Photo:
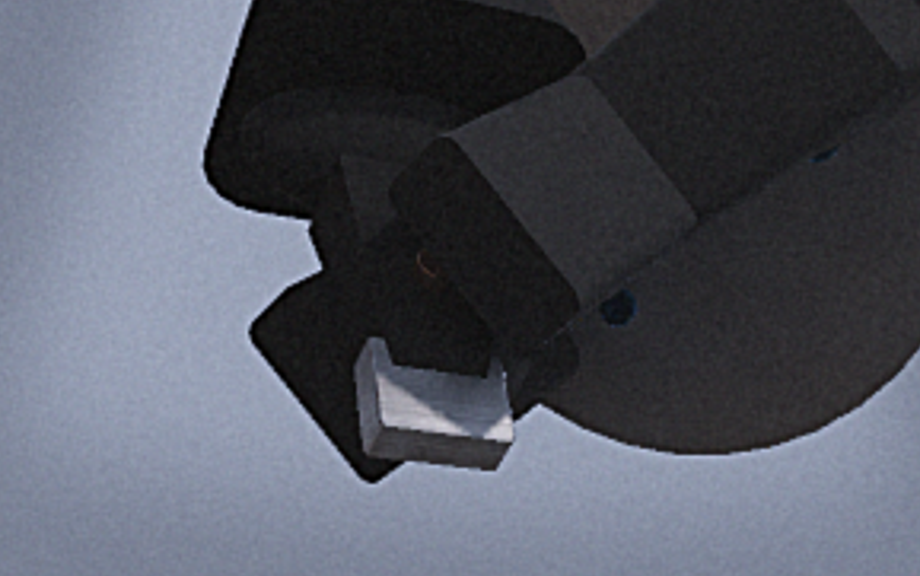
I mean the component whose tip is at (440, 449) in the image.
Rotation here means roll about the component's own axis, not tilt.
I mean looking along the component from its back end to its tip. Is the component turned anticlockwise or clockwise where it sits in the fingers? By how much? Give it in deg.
20° clockwise
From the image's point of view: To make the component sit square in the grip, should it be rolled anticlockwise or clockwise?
clockwise
